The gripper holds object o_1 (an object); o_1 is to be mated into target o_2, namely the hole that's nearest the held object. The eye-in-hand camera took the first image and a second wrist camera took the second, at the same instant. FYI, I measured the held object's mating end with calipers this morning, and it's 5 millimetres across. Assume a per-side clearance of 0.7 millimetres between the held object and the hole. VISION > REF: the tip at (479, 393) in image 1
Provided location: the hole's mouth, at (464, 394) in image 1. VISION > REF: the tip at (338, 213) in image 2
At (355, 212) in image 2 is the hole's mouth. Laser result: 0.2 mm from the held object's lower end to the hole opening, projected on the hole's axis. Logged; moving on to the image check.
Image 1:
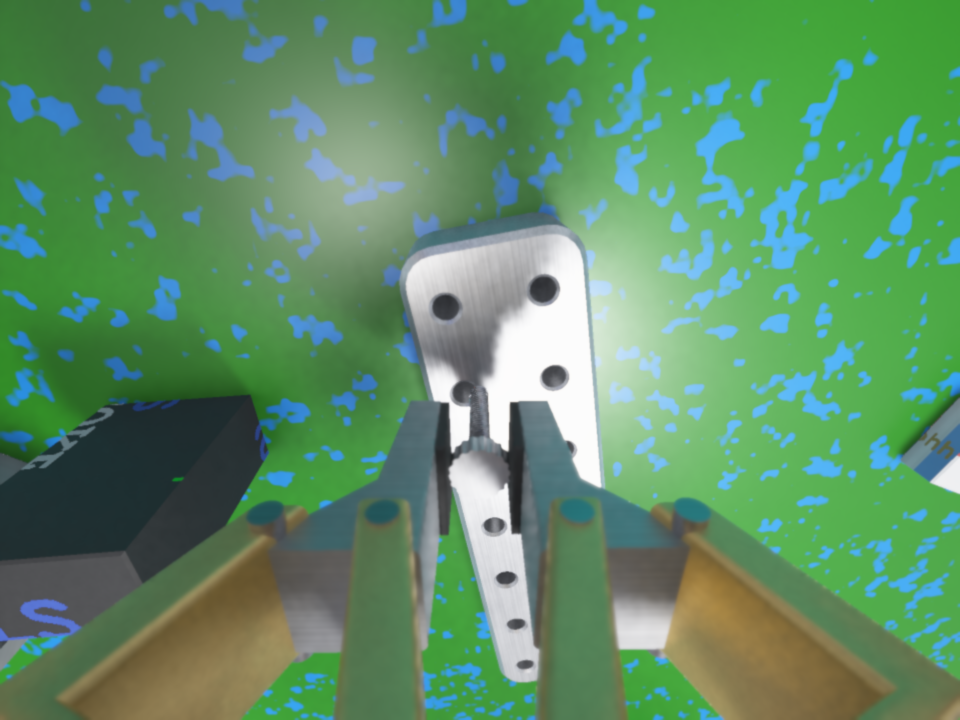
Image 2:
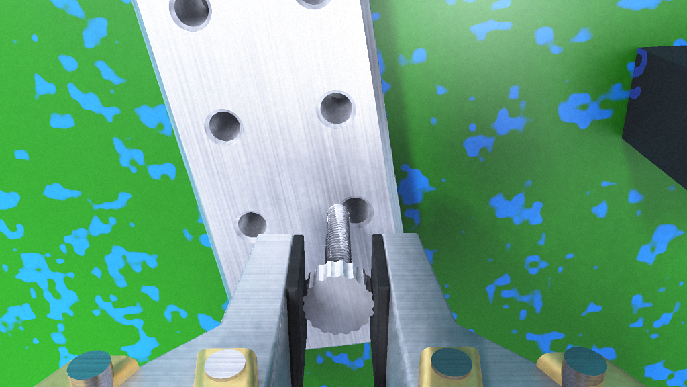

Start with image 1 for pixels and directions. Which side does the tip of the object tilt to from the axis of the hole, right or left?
right
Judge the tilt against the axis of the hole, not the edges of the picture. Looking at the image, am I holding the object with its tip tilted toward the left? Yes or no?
No
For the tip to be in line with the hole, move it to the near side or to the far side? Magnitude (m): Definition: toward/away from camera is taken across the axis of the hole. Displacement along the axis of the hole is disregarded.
0.0001 m to the far side
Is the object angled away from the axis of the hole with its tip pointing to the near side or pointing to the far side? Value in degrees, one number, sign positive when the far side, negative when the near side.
0
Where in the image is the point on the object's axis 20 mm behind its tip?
(479, 438)
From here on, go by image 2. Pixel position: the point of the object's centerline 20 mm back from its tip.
(338, 264)
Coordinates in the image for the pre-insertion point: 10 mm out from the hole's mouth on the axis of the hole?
(354, 235)
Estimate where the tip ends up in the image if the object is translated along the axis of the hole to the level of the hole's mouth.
(338, 213)
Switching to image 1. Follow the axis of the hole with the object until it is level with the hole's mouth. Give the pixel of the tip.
(479, 392)
